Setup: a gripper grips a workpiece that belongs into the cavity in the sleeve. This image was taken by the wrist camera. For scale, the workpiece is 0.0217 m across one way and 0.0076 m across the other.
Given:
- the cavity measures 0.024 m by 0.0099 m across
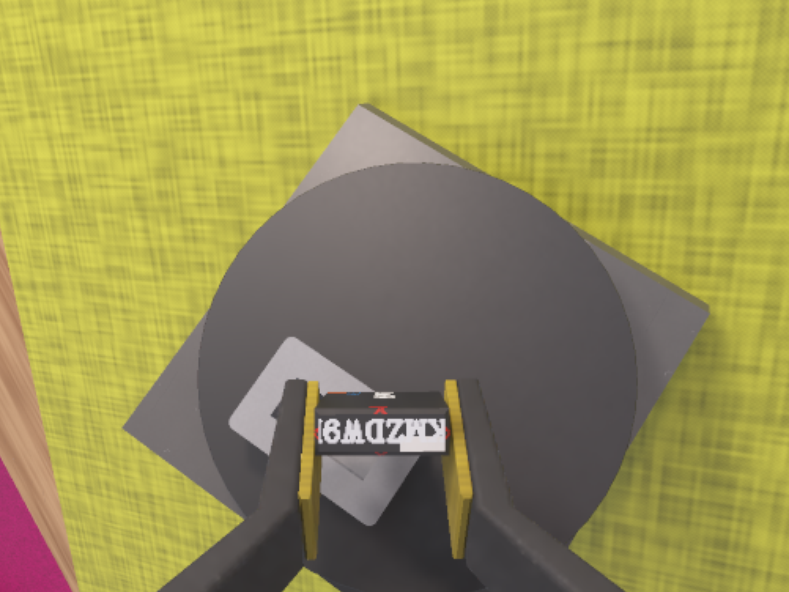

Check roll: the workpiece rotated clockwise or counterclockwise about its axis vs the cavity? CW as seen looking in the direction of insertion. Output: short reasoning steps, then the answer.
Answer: Across its leading end, its midline runs from (332, 411) to (435, 410)
Matched to the cavity, that would run from (340, 382) to (426, 439)
So it's rolled about 34° counterclockwise
Final answer: counterclockwise
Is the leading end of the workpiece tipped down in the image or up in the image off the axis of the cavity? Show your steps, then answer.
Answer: Leading end at (383, 410)
20 mm back along its center line: (382, 427)
If it were straight, that would be at (379, 401)
The difference has a component of 25.4 px down in the image
At about 6.03 px/mm, that's 25.4 / 6.03 = 4.2 mm
Its rear end leans asin(4.2 / 20) = 12° that way, so its leading end points up in the image
Final answer: up
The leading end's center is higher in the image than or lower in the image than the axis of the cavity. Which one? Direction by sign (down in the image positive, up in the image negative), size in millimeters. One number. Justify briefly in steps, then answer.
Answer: Leading end at (383, 410), cavity at (329, 428)
Gap along the axis ≈ 11.8 mm
Pushed straight in, it lands at (385, 415)
Its miss has a component of 13.0 px up in the image
Scale that way ≈ 4.78 px/mm
Offset = 13.0 / 4.78 = 2.7 mm
Final answer: -2.7
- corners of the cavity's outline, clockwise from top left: (296, 377), (389, 441), (362, 481), (270, 415)
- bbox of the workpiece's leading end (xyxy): [332, 395, 435, 426]
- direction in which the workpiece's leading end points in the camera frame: [0.05, 0.01, 1.00]
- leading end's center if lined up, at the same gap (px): (322, 425)
